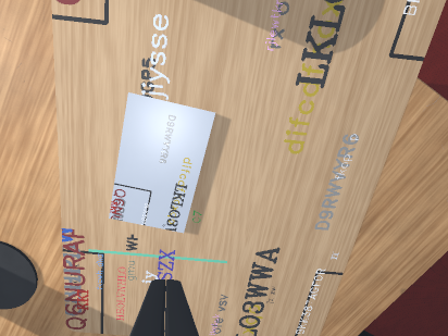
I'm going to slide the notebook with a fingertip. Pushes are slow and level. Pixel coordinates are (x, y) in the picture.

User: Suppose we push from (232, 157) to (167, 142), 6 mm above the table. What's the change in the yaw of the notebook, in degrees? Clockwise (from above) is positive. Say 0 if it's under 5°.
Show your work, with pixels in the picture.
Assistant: In the picture, it goes mostly left.
The center of mass is at (158, 167).
The push's line passes above the center of mass.
Pushing left, above the center of mass, turns it counterclockwise.
Answer: -25
